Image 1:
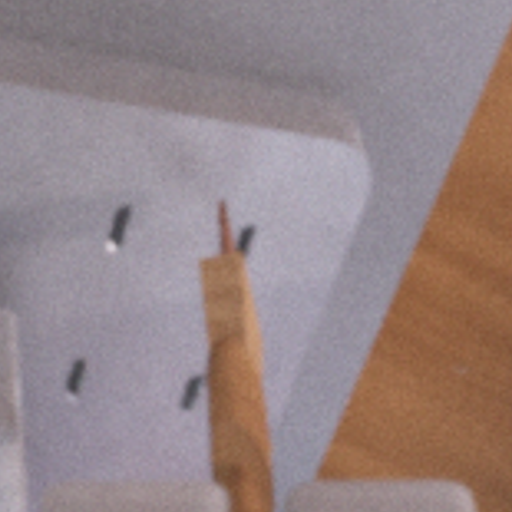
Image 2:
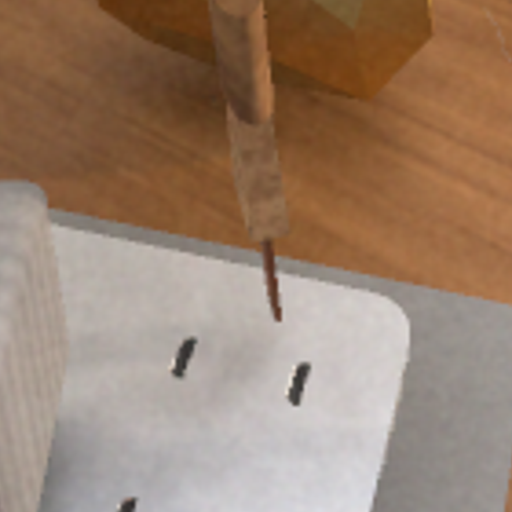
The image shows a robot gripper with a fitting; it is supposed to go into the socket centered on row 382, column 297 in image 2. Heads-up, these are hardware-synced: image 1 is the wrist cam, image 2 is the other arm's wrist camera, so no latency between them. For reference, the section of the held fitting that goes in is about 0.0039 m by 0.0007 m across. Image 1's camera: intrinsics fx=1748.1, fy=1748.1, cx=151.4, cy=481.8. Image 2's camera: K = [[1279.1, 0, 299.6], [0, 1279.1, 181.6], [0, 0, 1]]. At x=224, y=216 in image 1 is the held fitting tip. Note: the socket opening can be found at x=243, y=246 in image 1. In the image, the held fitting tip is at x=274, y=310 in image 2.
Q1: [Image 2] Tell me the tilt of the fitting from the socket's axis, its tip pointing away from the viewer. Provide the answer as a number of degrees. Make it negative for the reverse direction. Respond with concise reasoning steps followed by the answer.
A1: If it were straight, the fitting would be seen about 36° from end-on
It's seen about 43° from end-on
Its tail end leans 43 - 36 = 7° away from the viewer, so its tip points toward the viewer
So: -7

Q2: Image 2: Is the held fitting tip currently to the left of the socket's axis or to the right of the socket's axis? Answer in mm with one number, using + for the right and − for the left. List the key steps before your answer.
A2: Tip at x=274, y=310, socket at x=297, y=382
Gap along the axis ≈ 3.2 mm
Pushed straight in, it lands at x=274, y=330
Its miss has a component of 24.3 px to the left
Scale that way ≈ 11.01 px/mm
Offset = 24.3 / 11.01 = 2.2 mm
So: -2.2

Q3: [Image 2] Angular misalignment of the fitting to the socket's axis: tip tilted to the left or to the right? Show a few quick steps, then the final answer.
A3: Tip at x=274, y=310
30 mm back along its center line: x=239, y=39
If it were straight, that would be at x=276, y=69
The difference has a component of 38.7 px to the left
At about 13.56 px/mm, that's 38.7 / 13.56 = 2.9 mm
Its tail end leans asin(2.9 / 30) = 6° that way, so its tip points to the right
So: Right

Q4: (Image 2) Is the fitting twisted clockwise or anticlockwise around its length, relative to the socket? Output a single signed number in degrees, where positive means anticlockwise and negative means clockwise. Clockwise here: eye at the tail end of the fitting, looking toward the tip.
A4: 27

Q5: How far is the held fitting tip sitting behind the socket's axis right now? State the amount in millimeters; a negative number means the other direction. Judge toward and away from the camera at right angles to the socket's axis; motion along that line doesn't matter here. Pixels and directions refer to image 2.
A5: 5.6

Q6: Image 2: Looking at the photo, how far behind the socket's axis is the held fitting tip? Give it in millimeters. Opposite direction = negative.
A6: 5.6
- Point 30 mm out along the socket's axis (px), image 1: x=297, y=495
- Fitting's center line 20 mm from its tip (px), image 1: x=234, y=352
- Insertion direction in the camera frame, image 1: [-0.09, -0.69, 0.71]
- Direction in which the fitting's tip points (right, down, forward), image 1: [0.00, -0.61, 0.79]
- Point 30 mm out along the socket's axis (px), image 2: x=305, y=155
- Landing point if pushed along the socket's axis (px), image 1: x=220, y=193

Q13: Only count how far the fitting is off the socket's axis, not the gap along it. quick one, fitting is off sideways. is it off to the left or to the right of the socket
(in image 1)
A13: to the left
